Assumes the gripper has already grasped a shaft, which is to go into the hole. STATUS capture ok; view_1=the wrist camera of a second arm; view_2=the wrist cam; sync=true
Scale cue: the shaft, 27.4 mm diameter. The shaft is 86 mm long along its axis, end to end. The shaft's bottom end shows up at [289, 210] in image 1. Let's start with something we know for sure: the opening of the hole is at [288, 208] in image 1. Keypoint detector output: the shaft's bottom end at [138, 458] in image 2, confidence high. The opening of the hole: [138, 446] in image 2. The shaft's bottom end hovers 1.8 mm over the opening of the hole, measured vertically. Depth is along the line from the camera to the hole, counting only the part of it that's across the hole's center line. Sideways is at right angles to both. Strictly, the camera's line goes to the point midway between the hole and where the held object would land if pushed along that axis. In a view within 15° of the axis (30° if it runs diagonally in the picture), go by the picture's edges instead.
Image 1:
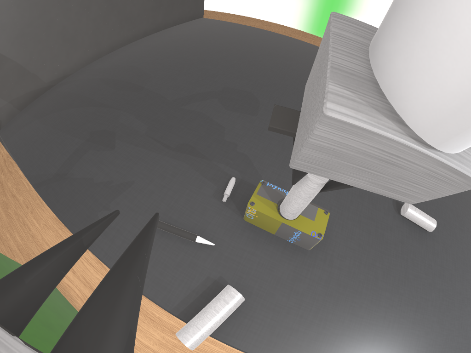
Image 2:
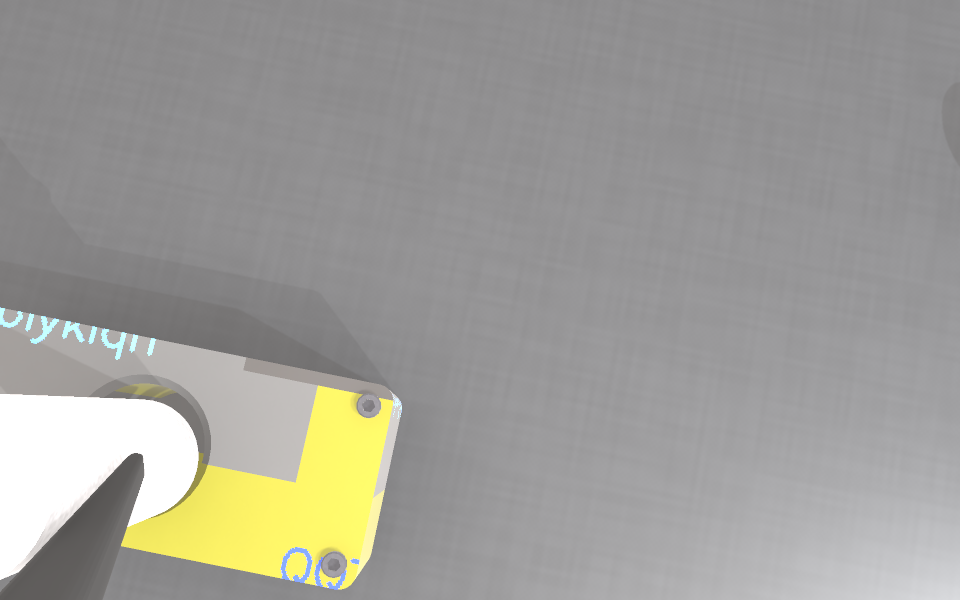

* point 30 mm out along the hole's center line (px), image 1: [296, 196]
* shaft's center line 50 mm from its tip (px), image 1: [304, 190]
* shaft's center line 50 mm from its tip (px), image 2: [53, 473]
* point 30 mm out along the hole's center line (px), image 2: [87, 447]
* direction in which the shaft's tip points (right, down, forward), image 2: [-0.08, 0.12, 0.99]
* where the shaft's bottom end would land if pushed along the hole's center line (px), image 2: [141, 458]
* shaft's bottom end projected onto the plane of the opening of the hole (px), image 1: [289, 210]
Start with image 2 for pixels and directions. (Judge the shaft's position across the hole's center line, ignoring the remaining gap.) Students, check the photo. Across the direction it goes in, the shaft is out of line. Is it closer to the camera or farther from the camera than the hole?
Closer
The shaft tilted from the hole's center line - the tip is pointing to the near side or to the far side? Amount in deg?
far side, 2 degrees
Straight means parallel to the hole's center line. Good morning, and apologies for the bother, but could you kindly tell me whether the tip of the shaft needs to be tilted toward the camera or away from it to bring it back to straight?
Toward
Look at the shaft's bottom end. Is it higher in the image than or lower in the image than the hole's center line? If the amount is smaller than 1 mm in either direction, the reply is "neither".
lower
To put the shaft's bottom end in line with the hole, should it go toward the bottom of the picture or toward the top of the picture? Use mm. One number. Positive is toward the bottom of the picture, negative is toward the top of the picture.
-2.8
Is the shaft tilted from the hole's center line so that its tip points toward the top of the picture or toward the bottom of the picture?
up
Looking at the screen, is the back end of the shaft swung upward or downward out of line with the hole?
downward
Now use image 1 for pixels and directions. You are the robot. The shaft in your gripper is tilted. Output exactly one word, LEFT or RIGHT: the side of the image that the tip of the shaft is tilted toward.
LEFT
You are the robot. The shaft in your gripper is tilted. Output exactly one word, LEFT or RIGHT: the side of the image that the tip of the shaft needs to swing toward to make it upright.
RIGHT
